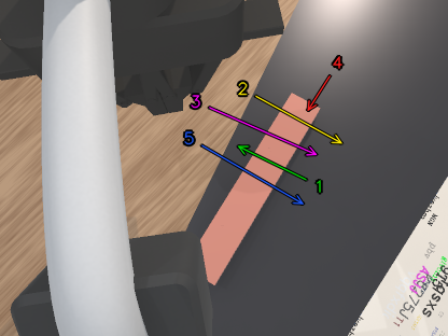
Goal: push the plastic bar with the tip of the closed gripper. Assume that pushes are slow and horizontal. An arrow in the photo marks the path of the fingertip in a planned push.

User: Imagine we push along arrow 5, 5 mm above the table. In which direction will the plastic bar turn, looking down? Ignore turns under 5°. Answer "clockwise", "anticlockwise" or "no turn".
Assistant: clockwise
